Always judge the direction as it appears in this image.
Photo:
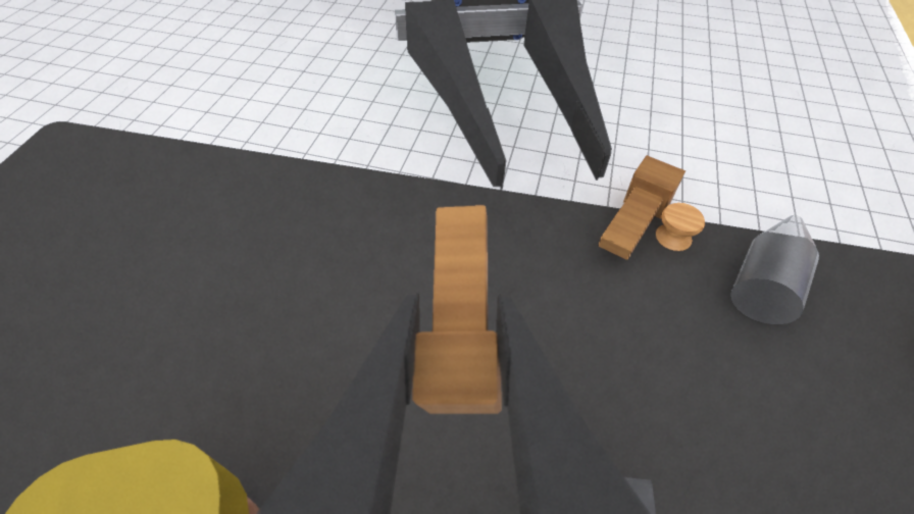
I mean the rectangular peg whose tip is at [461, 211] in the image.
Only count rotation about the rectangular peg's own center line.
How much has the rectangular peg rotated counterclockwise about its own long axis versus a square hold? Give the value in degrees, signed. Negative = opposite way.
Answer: +7
